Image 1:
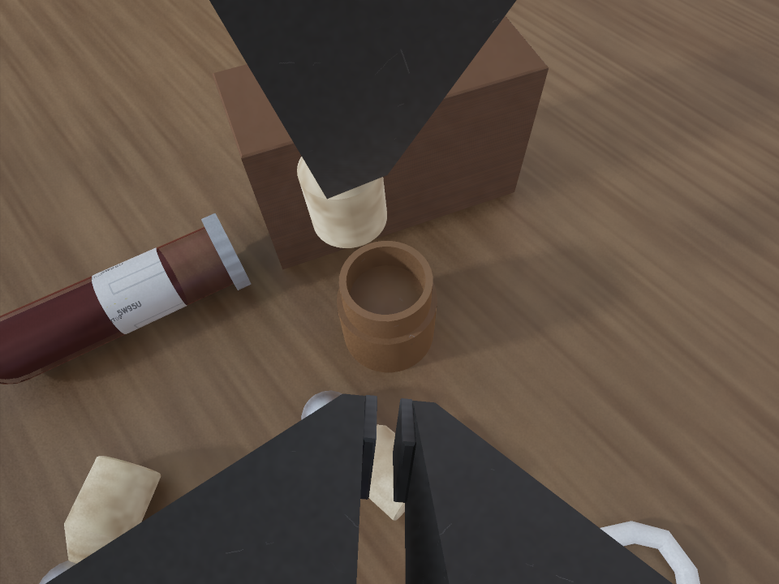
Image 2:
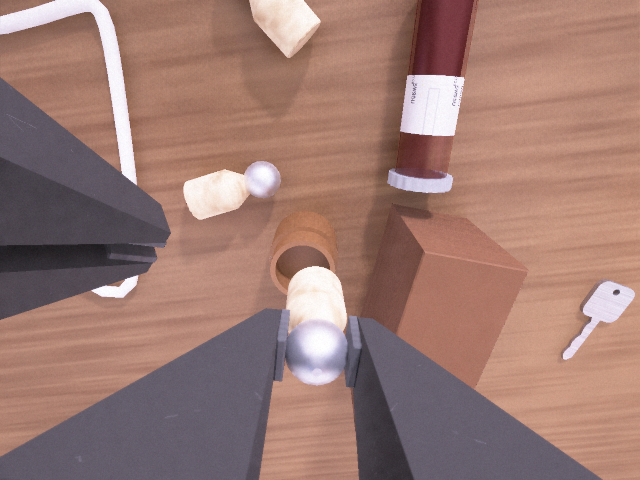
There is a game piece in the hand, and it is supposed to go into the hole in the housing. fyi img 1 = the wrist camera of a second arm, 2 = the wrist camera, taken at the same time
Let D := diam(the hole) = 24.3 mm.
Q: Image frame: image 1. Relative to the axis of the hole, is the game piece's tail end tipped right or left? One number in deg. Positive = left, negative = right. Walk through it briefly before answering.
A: Leading end at (350, 218)
10 mm back along its center line: (344, 193)
If it were straight, that would be at (346, 193)
The difference has a component of 1.7 px left
At about 4.11 px/mm, that's 1.7 / 4.11 = 0.4 mm
Its tail end leans asin(0.4 / 10) = 2° that way, so its leading end points right
Answer: 2
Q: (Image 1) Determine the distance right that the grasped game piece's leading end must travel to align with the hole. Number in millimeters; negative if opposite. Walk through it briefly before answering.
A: Leading end at (350, 218), hole at (385, 279)
Gap along the axis ≈ 28.8 mm
Pushed straight in, it lands at (358, 276)
Its miss has a component of 27.0 px left
Scale that way ≈ 3.27 px/mm
Offset = 27.0 / 3.27 = 8.3 mm
Answer: 8.3
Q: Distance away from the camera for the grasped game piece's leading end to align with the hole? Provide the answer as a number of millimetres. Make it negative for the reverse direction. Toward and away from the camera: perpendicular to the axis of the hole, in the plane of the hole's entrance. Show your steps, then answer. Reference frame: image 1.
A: Image 1: leading end at (350, 218), hole at (385, 279)
Image 2: leading end at (314, 290), hole at (302, 270)
Let g be the gap along the axis, d the offset away from image 1's camera, and s the offset to the right in image 1
s ≈ -8.3 mm
In image 1 it looks 16.3 mm out along the axis: 0.51 g + 0.86 d + 0.04 s = 16.3
In image 2 it looks 5.0 mm across the axis (right is positive): 0.93 d - 0.37 s = 5.0
Solving: g = 29.1 mm, d = 2.1 mm
Answer: -2.1
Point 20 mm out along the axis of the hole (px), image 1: (383, 241)
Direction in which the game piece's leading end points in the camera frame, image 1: [0.06, 0.49, 0.87]
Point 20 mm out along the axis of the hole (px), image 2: (300, 293)
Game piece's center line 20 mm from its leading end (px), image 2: (315, 320)
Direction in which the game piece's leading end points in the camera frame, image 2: [-0.03, -0.34, 0.94]
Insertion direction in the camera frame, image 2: [0.00, -0.37, 0.93]
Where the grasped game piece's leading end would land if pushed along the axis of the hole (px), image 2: (315, 257)
